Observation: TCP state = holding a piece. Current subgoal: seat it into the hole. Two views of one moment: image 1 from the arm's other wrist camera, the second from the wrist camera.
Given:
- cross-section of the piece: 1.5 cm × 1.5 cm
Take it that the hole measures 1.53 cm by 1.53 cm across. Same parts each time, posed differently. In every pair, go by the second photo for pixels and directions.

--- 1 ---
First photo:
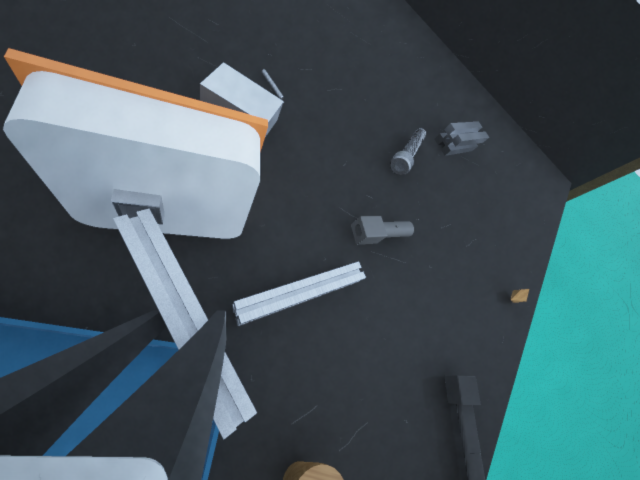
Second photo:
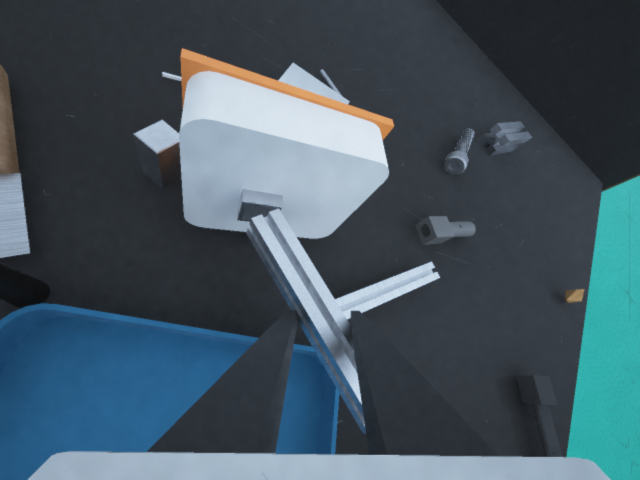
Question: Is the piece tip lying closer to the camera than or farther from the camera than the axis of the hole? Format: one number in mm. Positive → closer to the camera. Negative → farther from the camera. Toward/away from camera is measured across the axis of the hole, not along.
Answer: 6.5
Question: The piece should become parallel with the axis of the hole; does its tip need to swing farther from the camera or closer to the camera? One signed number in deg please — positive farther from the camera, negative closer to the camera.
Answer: 5
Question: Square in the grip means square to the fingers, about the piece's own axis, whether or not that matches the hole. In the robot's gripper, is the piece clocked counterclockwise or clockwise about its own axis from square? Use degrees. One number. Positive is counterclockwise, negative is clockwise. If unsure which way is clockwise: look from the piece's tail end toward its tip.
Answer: -28
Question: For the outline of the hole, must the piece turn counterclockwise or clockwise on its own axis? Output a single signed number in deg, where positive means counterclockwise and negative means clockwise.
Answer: 0

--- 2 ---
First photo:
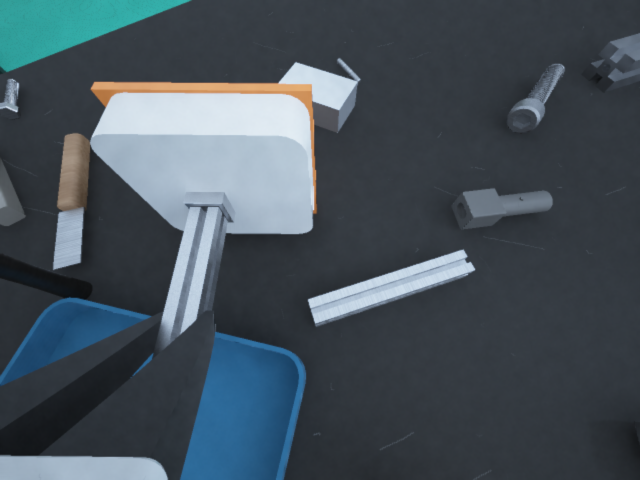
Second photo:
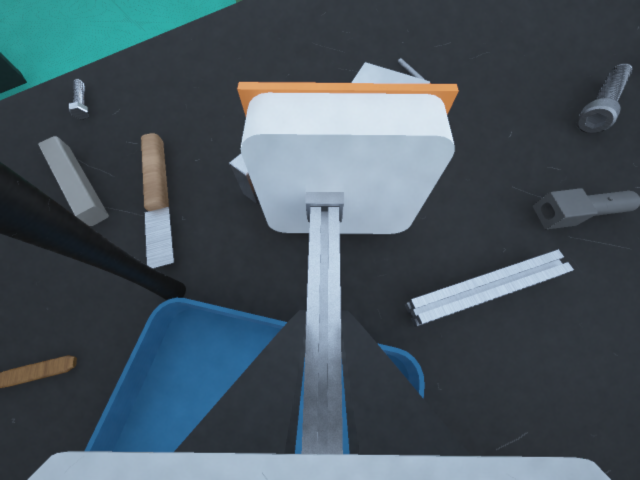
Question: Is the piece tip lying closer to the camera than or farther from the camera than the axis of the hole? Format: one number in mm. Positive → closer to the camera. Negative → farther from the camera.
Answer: 0.0
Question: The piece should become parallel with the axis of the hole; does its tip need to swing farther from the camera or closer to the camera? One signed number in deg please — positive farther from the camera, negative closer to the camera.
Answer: 0
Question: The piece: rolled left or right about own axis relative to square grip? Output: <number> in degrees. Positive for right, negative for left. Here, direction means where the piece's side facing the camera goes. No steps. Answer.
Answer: 0
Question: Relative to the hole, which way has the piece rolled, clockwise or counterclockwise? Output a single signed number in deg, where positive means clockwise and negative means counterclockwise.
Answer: 0

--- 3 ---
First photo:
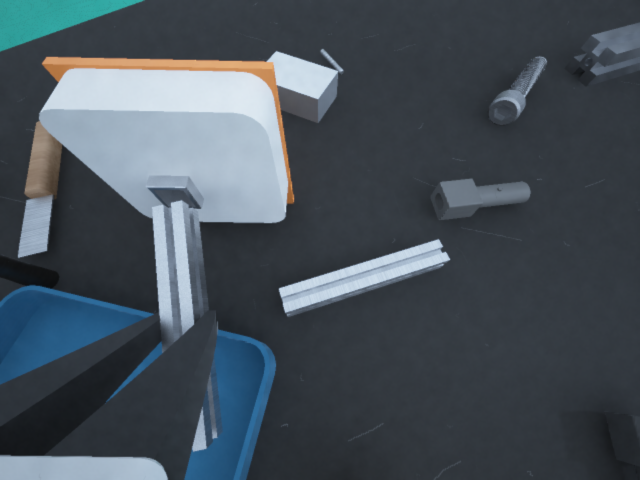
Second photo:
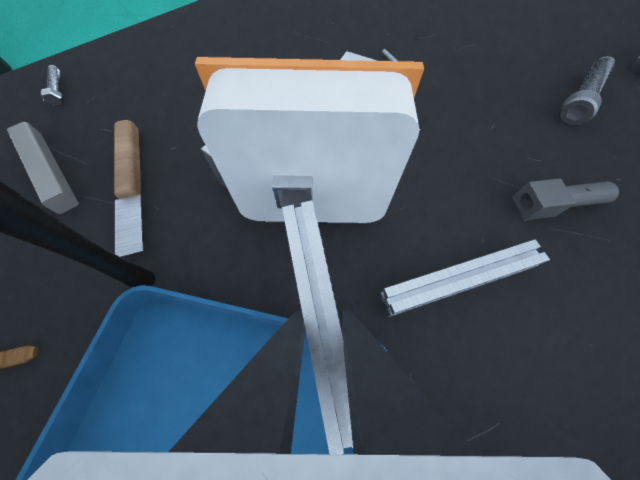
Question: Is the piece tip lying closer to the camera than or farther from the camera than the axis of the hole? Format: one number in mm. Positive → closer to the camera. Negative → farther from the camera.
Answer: 3.4
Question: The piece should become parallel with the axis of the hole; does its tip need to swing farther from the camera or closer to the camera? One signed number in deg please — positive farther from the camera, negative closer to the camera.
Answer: 9
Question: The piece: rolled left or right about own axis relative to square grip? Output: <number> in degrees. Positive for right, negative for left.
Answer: -4
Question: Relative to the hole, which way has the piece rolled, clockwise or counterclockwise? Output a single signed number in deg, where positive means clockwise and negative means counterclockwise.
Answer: -6
